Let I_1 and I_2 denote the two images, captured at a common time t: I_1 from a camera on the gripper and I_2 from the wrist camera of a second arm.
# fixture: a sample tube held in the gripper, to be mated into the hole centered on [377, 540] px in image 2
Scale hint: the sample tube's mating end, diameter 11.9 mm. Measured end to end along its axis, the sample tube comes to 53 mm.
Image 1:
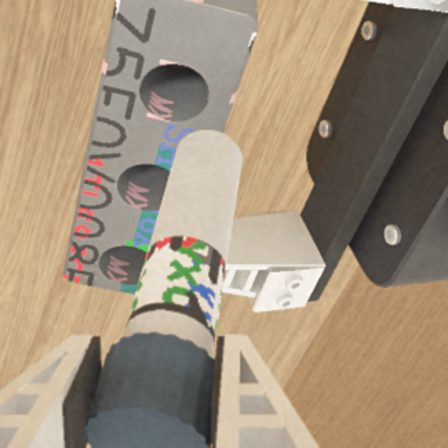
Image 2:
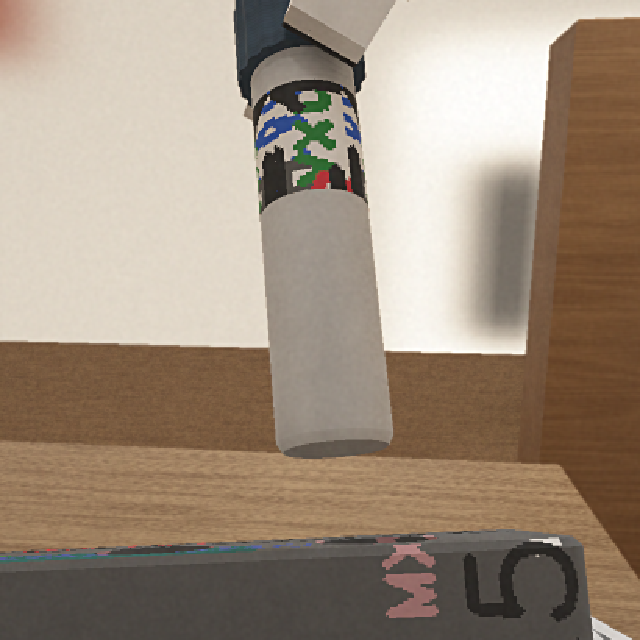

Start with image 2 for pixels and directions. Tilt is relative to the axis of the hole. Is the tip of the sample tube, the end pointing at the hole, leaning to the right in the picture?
Yes
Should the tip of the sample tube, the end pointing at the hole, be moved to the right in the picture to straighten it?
No
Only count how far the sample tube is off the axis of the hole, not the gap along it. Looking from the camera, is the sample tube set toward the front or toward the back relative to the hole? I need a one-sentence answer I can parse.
It is set toward the front.
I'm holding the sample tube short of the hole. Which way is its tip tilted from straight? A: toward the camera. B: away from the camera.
A
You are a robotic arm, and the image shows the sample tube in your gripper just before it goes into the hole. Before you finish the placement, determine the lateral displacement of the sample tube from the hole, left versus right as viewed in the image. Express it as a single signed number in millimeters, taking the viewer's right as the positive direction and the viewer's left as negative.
-3.8 mm
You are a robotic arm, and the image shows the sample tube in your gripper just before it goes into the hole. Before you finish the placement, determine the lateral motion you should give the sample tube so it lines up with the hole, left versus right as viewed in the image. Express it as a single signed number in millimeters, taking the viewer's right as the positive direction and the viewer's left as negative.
+3.8 mm
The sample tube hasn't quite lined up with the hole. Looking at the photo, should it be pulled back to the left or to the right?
It should be pulled back to the right.
